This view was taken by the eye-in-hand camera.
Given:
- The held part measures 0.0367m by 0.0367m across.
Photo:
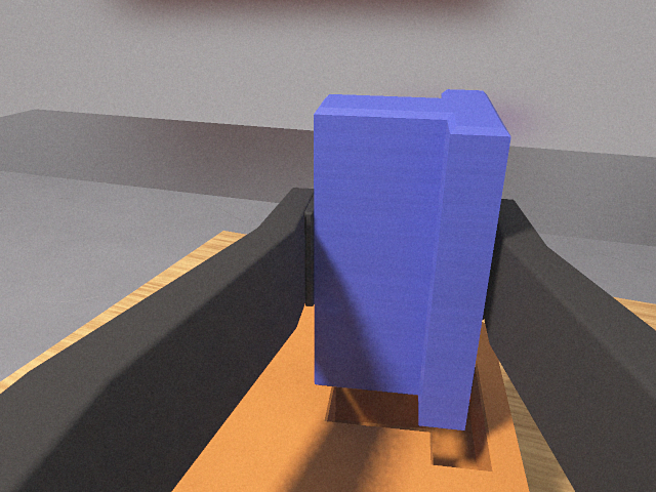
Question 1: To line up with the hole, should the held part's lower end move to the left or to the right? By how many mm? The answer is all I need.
5.3 mm right

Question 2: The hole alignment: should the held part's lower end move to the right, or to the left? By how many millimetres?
5.3 mm right
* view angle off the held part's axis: 51°
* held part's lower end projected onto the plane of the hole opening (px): (386, 395)
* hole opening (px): (406, 403)
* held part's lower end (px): (387, 375)

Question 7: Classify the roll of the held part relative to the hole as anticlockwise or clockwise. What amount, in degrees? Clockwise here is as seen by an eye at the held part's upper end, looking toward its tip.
0°

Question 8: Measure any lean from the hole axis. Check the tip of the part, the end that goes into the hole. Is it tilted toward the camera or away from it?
Away from it

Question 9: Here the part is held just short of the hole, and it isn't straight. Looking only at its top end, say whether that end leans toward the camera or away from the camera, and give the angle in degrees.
Toward the camera, 2°

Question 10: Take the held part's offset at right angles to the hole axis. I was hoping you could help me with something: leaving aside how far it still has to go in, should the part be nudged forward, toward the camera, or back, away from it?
forward

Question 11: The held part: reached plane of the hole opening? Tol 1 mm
no
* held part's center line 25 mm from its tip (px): (393, 294)
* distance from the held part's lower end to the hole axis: 5.9 mm
